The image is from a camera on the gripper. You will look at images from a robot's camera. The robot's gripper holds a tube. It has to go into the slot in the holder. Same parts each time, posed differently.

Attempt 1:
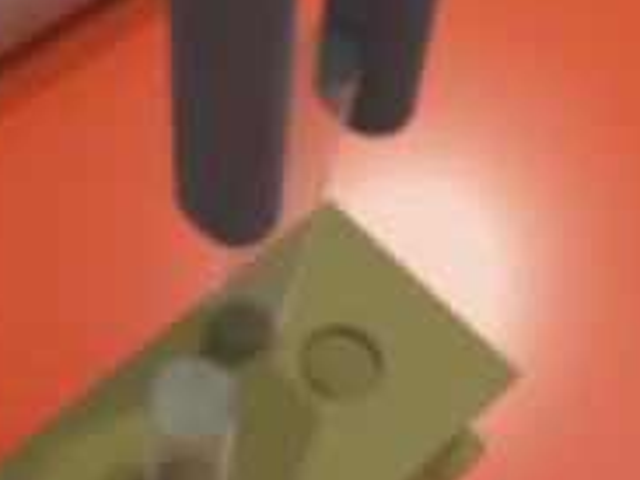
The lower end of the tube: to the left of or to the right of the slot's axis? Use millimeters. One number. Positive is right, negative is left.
-11
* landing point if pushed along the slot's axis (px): (247, 323)
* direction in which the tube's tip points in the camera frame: [-0.18, 0.58, 0.80]

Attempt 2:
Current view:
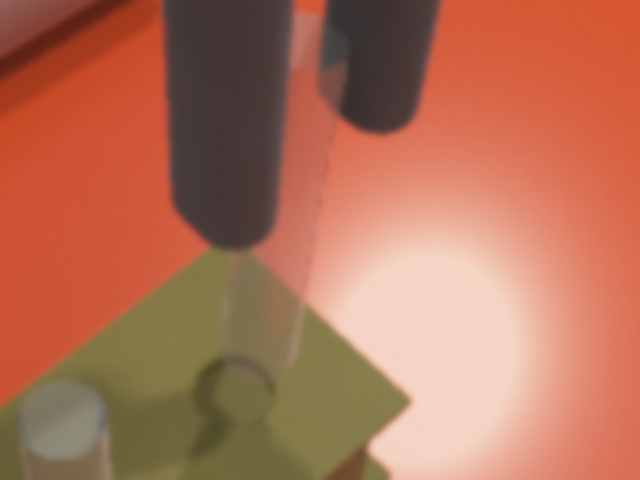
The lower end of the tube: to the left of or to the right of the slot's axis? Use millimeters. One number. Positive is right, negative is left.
2
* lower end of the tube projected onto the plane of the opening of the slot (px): (252, 394)
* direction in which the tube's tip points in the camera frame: [-0.13, 0.70, 0.70]
